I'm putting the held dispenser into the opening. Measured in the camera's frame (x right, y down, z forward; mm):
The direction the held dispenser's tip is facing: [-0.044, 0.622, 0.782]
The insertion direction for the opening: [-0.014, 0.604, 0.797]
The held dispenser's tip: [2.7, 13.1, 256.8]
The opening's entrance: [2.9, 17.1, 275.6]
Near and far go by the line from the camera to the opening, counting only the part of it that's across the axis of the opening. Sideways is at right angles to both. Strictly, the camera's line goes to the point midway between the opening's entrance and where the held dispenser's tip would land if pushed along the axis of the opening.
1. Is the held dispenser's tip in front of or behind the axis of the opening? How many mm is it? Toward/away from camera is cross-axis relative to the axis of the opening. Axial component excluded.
in front, 8.2 mm
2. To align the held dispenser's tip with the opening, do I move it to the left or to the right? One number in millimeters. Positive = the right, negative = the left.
0.2
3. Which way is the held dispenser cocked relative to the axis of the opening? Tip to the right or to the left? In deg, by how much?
left, 2°
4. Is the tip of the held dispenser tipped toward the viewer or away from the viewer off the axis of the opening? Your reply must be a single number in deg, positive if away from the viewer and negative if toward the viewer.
-1
